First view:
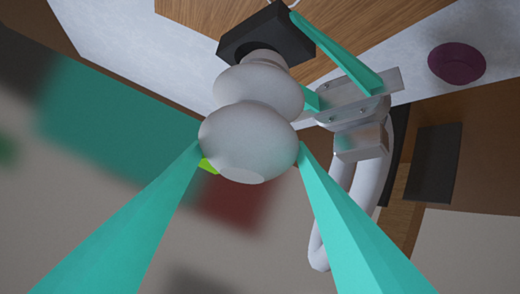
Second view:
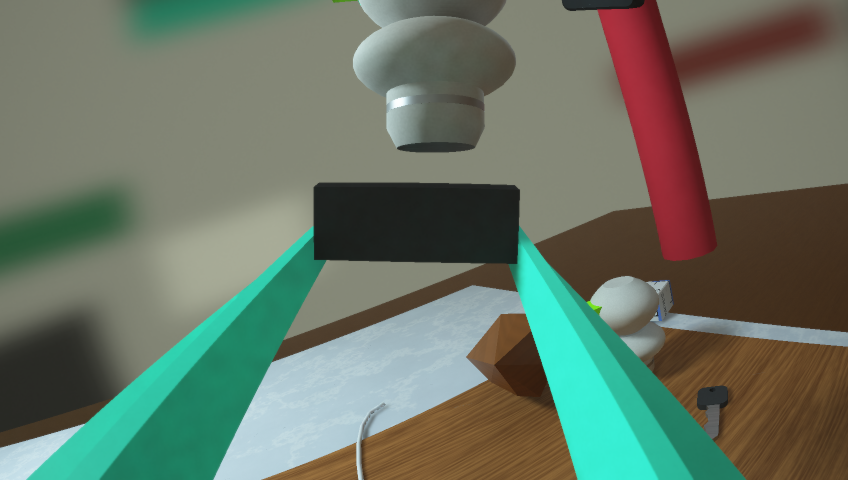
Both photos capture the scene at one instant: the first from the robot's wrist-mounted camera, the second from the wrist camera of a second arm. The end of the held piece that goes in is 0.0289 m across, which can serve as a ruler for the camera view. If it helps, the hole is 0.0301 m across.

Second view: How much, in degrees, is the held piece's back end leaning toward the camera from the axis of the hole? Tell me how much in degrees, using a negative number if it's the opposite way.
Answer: -2.3

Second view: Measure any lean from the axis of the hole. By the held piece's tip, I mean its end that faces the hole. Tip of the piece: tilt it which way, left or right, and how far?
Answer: 1.6° to the left

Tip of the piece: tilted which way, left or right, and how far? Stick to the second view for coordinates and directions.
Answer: 1.6° to the right

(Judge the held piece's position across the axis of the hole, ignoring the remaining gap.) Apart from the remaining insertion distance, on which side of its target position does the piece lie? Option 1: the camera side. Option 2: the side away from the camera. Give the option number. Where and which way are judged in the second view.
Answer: 2

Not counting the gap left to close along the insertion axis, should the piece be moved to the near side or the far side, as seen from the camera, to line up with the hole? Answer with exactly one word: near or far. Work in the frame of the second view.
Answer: near
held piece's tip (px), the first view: (265, 63)
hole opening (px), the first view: (257, 58)
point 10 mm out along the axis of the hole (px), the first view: (255, 70)
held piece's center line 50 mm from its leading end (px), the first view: (249, 138)
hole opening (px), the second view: (401, 183)
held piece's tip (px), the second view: (436, 147)
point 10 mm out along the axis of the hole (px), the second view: (402, 149)
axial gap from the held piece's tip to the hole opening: 10.7 mm
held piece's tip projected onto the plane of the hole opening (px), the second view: (435, 184)
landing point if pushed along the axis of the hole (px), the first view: (267, 50)
